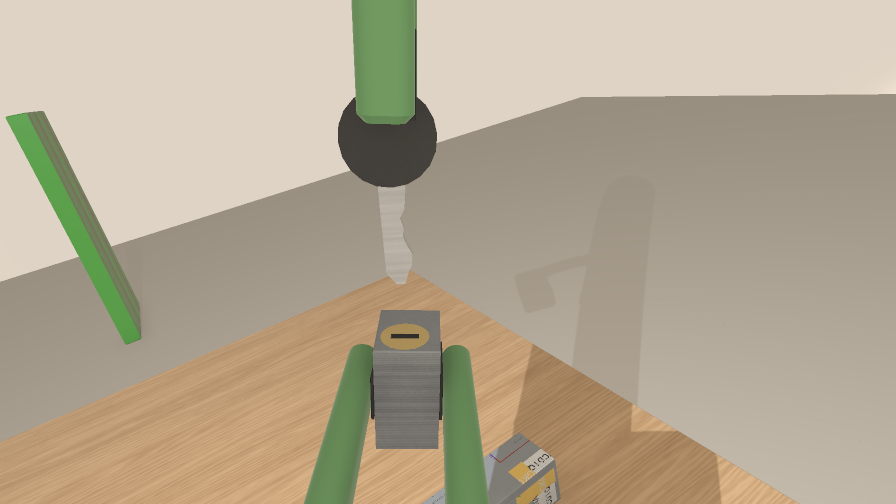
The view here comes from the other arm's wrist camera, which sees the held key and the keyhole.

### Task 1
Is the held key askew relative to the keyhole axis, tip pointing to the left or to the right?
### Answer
right
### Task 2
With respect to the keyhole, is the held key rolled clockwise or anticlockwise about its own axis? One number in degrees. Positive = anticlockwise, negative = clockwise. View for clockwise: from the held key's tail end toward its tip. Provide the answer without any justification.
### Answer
0
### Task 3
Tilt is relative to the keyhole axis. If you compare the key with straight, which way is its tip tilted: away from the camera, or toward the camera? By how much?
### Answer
Toward the camera, 6 degrees
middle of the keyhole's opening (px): (404, 336)
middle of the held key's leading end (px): (401, 282)
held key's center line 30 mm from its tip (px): (390, 164)
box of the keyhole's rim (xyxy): [390, 333, 419, 338]
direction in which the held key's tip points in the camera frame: [0.06, 0.96, 0.29]
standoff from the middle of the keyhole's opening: 15 mm
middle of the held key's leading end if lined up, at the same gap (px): (404, 284)
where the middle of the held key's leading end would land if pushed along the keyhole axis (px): (401, 334)
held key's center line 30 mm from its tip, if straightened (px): (400, 166)
